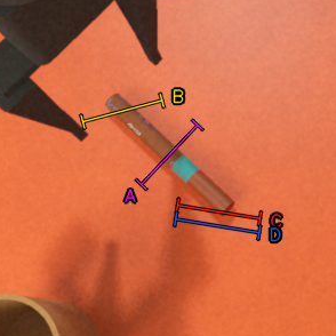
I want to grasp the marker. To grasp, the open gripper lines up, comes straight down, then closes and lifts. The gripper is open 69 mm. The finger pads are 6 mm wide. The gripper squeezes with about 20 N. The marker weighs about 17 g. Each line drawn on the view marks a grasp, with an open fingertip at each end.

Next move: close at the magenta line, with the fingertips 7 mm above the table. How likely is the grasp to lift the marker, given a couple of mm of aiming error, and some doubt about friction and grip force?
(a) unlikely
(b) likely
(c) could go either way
b
